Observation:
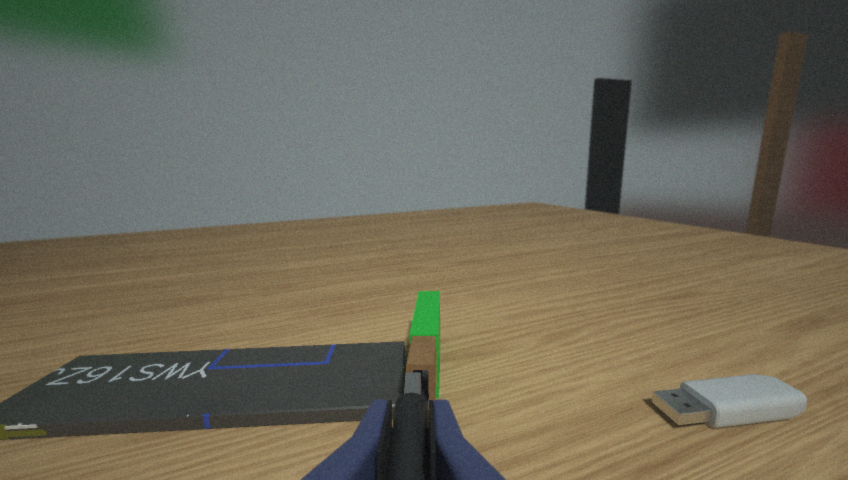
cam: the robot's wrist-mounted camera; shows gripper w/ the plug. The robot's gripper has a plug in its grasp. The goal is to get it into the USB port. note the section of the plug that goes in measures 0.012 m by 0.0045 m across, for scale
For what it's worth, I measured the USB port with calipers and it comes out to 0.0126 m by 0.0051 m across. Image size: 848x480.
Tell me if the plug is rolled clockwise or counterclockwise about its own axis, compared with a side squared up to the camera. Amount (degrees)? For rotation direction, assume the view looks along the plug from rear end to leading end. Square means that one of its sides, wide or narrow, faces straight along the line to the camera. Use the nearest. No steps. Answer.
2.7 degrees counterclockwise
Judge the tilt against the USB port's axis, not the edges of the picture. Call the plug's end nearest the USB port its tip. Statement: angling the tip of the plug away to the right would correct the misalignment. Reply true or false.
true
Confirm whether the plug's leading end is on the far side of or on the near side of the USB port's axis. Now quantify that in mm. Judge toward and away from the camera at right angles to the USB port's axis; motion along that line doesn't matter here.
3.6 mm to the near side
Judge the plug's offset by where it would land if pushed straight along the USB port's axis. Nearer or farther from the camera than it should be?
nearer
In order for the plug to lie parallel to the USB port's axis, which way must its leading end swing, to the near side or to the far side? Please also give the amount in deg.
1.4 degrees to the far side
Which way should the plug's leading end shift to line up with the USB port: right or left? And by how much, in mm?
2.3 mm right
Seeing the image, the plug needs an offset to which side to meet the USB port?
The right
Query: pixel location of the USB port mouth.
[420, 387]
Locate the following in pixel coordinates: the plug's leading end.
[413, 389]
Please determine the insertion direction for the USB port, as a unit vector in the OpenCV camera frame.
[0.06, -0.22, 0.97]
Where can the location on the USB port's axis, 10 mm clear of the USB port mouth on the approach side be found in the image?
[418, 408]
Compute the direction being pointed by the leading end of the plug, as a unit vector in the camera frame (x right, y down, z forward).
[0.00, -0.25, 0.97]
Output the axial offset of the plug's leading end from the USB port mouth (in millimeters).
6.6
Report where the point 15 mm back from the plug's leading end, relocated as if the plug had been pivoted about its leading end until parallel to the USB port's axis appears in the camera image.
[408, 424]
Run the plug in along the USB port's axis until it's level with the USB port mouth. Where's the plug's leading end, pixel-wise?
[414, 376]
